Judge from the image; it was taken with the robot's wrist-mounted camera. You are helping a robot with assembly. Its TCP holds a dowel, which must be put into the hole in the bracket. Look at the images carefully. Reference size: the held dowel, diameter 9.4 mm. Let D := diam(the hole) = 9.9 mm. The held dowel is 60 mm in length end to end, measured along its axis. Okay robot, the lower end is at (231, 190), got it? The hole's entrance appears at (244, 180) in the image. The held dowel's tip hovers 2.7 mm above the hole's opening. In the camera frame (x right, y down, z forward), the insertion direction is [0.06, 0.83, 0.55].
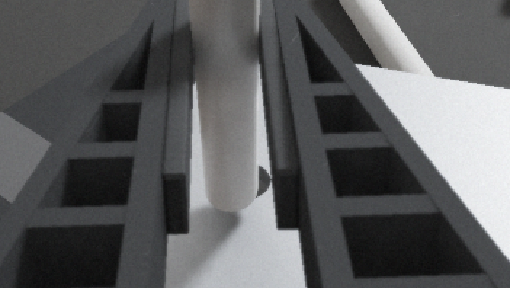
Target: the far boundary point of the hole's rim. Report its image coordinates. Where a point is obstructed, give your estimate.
(242, 162)
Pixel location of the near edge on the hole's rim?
(245, 200)
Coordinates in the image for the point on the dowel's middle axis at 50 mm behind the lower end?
(224, 2)
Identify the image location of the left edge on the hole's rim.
(217, 182)
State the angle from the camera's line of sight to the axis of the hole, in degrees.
46°
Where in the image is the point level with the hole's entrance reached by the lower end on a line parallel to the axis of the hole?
(232, 201)
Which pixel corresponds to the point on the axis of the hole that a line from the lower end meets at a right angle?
(243, 170)
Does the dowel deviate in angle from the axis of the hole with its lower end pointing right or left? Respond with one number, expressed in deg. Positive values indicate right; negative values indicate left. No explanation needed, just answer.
-1
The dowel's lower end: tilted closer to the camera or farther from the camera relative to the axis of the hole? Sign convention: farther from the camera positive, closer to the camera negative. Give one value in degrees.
16
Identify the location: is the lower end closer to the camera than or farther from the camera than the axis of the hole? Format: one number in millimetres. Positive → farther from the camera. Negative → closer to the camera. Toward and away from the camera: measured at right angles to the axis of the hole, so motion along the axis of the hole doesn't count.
-5.0
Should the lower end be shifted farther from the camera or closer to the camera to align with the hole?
farther
